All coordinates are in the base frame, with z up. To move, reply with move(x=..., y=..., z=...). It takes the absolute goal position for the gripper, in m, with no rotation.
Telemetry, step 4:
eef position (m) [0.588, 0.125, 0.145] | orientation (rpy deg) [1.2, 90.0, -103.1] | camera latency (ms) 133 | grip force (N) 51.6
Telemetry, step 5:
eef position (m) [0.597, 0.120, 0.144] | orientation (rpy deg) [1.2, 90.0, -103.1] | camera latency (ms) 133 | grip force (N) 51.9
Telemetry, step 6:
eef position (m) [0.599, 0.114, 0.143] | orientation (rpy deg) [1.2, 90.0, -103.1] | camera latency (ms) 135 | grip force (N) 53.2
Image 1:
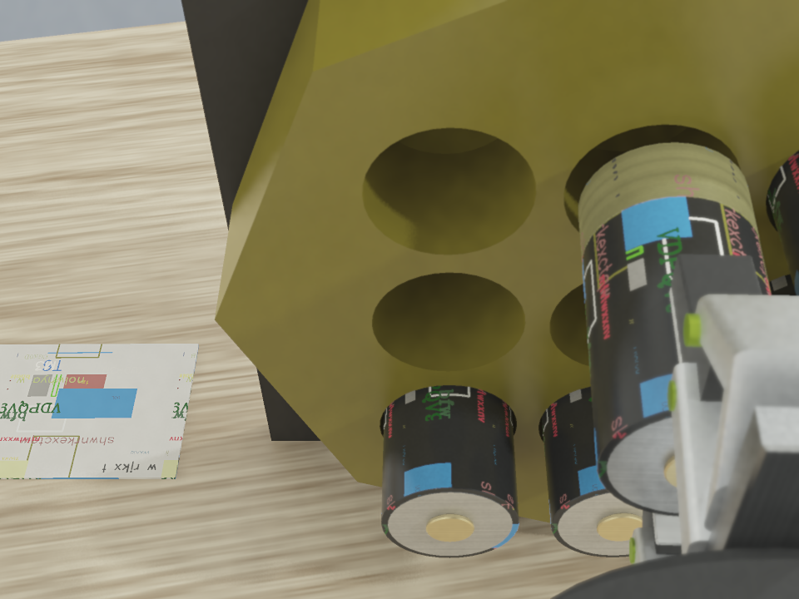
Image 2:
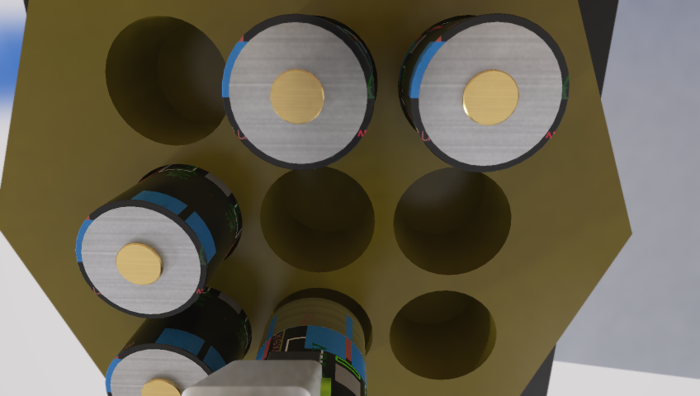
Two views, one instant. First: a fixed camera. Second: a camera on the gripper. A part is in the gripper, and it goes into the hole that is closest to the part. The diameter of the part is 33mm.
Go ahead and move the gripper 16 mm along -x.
move(x=0.583, y=0.114, z=0.143)
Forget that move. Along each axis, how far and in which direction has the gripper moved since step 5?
[0.002, -0.006, -0.001]
